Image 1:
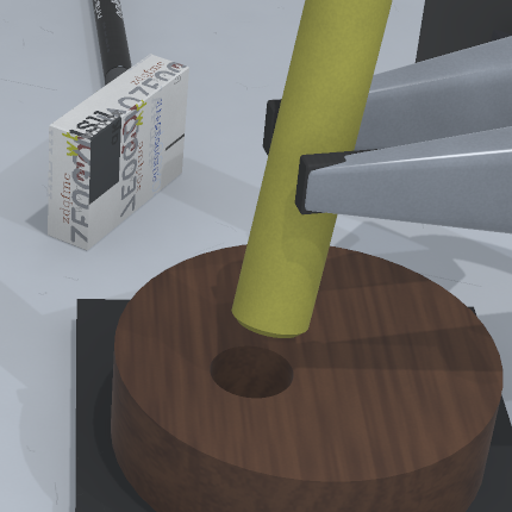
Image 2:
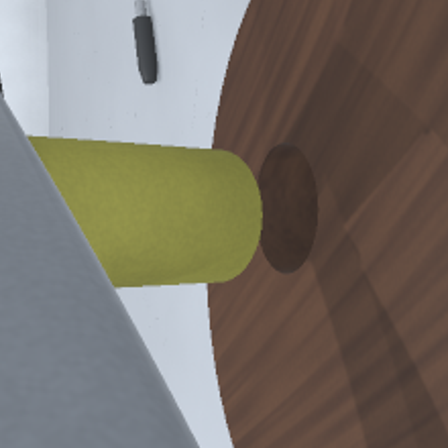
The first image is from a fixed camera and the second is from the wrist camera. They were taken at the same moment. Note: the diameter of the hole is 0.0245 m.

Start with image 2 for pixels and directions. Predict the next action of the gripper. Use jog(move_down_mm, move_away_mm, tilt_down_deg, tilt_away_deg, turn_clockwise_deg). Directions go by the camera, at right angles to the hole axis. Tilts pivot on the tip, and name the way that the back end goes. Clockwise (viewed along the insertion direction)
jog(-1.3, 4.7, 1, 17, 0)
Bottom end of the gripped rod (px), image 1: [268, 324]
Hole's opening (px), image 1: [251, 371]
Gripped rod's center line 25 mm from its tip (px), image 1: [288, 244]
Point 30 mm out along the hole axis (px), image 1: [260, 287]
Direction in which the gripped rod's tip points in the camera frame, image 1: [-0.21, 0.91, 0.36]
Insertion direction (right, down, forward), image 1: [-0.06, 0.80, 0.60]
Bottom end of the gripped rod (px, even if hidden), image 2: [225, 216]
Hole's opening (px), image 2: [284, 208]
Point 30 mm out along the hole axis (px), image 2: [136, 210]
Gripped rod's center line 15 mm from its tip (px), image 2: [157, 215]
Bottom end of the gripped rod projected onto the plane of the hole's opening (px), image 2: [296, 214]
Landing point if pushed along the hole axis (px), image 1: [264, 365]
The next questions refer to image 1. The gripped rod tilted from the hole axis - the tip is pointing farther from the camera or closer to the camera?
Closer
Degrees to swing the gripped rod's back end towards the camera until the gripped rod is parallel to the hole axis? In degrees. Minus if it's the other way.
16
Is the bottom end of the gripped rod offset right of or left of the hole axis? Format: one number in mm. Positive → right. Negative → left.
3
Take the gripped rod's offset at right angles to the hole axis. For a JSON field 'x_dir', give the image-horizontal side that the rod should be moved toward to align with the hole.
left
